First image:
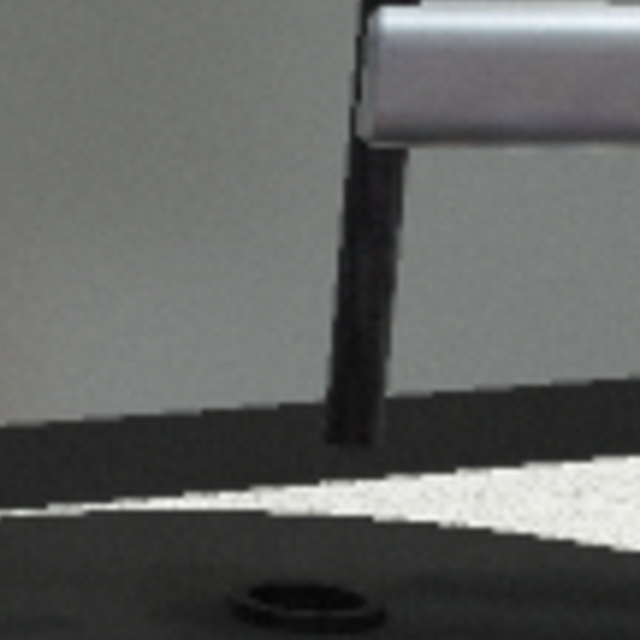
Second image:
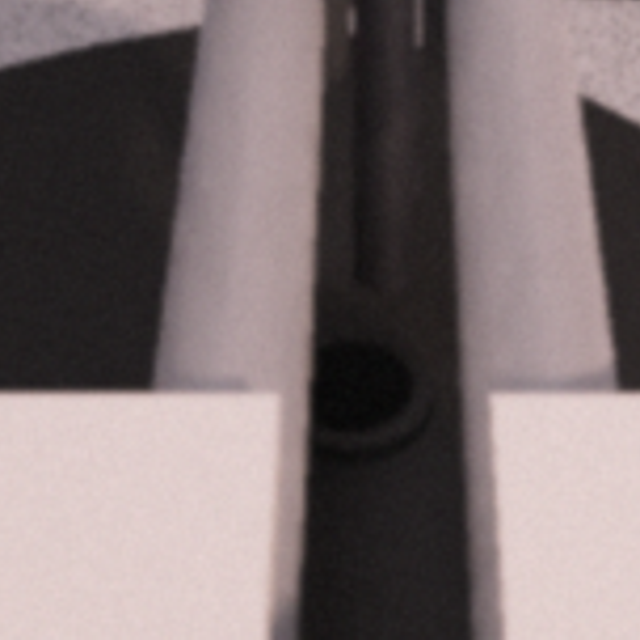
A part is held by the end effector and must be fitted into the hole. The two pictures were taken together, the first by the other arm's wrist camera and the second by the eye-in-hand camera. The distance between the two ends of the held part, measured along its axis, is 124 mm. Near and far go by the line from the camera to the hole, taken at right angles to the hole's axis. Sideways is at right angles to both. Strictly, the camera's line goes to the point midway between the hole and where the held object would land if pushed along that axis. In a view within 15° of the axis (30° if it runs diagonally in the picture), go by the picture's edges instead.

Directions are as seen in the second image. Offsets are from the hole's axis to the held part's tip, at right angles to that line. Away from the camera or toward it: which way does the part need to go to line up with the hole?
away

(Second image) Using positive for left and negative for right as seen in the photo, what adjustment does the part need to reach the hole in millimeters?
+3.2 mm

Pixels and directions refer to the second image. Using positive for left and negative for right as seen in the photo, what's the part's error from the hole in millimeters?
-3.2 mm

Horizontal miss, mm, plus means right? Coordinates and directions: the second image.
3.2 mm
